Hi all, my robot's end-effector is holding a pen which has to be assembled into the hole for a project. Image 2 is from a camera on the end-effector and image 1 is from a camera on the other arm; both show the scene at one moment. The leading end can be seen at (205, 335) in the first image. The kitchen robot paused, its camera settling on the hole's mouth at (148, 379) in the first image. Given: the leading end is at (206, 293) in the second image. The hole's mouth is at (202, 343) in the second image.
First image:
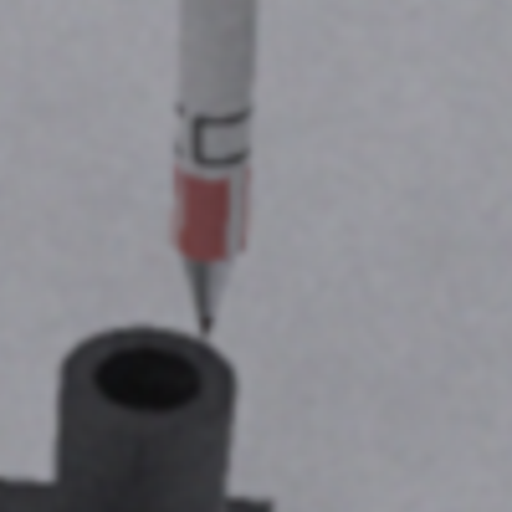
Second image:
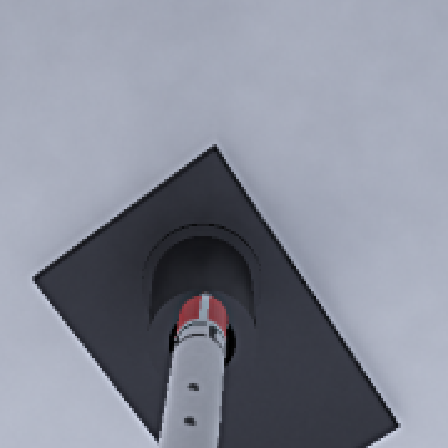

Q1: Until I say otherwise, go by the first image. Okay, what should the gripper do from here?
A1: Tilt the pen's back end 3 degrees right, pivoting on its leading end. Move the pen 0.59 cm left and 0.75 cm towards the camera. Then push it straight in.

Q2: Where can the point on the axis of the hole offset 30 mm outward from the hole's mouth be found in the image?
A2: (166, 146)

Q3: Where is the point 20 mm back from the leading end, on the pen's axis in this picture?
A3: (211, 182)

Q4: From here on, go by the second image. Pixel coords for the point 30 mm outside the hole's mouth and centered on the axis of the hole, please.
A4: (203, 412)

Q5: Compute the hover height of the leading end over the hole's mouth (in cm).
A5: 0.11

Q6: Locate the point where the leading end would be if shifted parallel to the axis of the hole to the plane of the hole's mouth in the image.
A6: (206, 291)

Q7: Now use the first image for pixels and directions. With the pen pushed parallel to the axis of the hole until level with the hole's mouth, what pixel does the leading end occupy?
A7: (204, 343)
